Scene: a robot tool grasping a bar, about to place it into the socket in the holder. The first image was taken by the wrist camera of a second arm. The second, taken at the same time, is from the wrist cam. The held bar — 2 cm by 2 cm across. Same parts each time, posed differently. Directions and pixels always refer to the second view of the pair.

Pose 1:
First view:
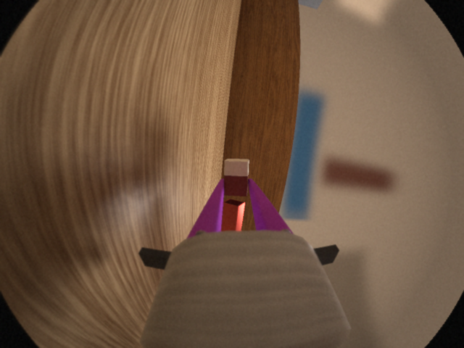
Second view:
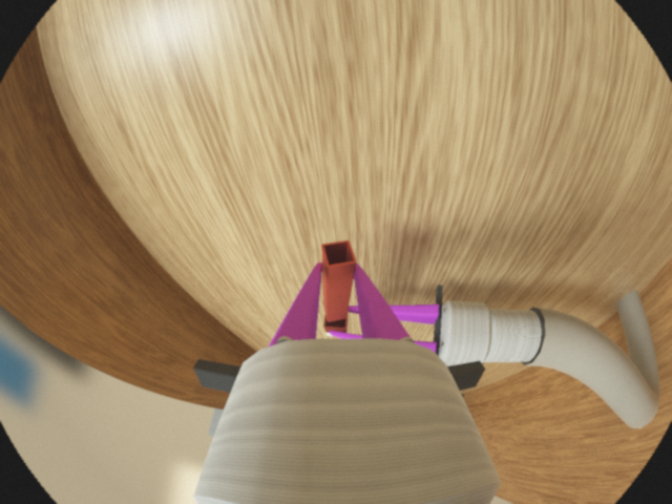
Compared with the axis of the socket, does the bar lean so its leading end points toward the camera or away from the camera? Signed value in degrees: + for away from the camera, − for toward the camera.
-3.5
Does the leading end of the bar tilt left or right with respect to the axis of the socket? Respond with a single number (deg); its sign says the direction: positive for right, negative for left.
-5.1
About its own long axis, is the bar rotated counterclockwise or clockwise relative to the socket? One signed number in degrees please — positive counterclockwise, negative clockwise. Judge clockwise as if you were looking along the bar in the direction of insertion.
+18.5

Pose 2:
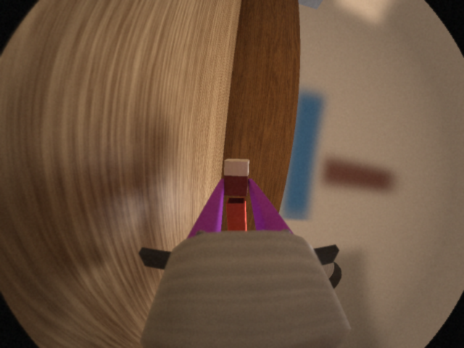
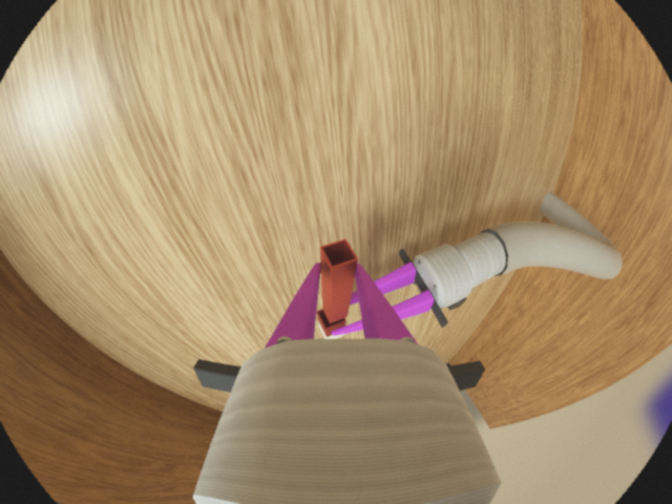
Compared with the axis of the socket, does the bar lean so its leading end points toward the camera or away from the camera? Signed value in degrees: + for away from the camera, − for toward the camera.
+3.9
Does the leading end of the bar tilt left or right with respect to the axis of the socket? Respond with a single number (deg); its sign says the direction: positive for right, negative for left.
-2.2
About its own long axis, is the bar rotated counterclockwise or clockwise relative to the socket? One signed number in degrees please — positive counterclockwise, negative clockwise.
-1.7

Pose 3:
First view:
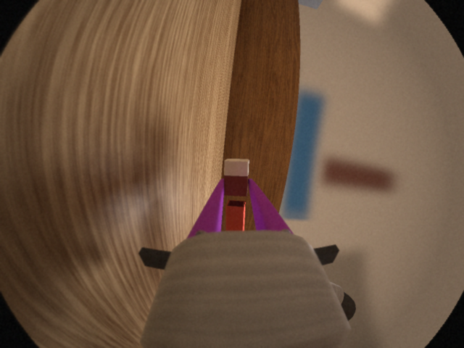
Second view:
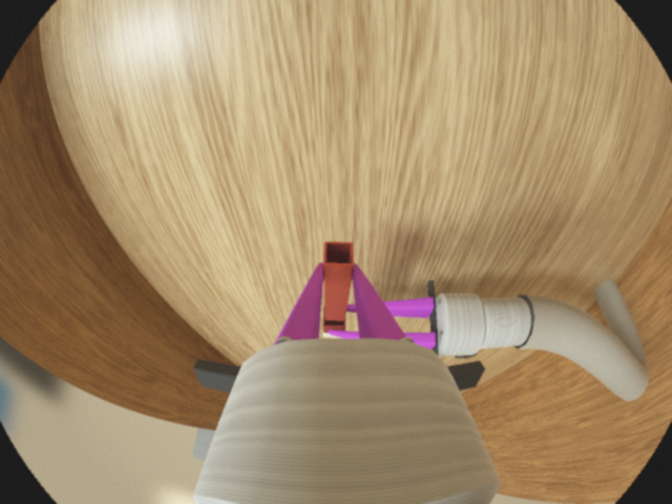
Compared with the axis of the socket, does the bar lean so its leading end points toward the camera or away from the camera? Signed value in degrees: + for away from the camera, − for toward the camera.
0.0
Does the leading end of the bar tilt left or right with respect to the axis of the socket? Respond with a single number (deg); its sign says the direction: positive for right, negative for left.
0.0
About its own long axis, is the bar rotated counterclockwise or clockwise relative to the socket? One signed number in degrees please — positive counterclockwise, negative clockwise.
0.0

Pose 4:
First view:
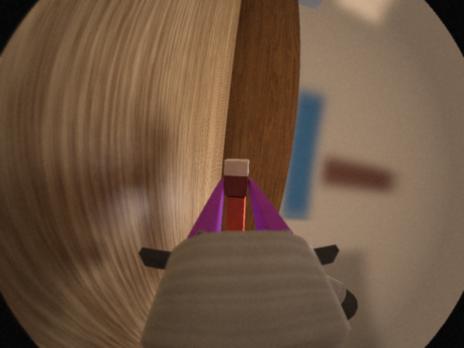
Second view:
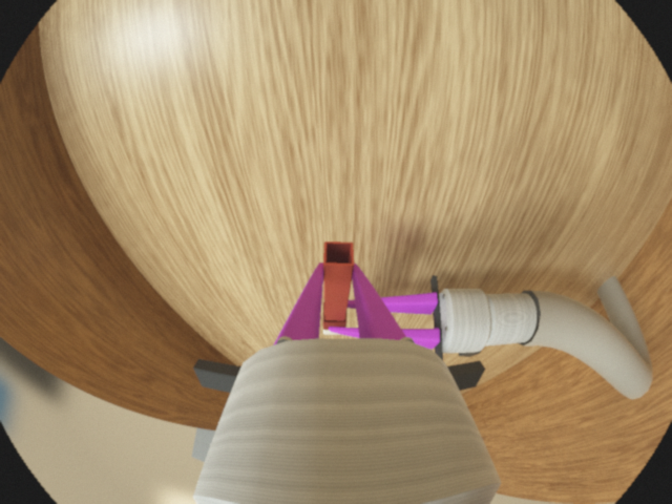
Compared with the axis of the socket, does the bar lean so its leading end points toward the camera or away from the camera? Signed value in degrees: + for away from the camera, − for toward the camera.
0.0
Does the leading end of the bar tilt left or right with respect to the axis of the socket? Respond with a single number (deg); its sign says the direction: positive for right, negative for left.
0.0
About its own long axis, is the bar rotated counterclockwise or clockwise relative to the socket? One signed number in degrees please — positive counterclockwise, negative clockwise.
0.0

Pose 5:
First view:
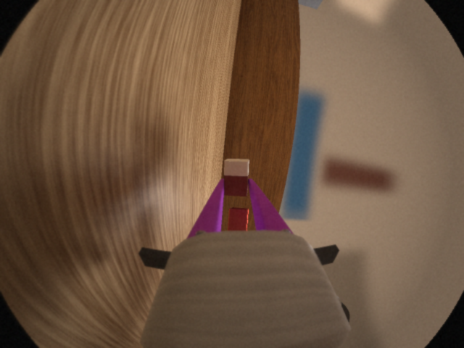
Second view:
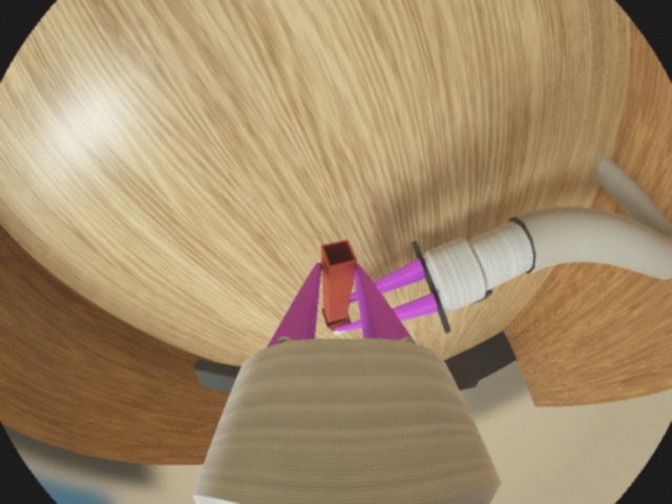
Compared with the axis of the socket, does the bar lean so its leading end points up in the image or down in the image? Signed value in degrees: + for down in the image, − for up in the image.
+5.9
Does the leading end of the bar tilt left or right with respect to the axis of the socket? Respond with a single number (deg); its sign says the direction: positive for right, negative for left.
-17.1
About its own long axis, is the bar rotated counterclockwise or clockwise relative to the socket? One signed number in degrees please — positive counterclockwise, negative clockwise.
+0.2
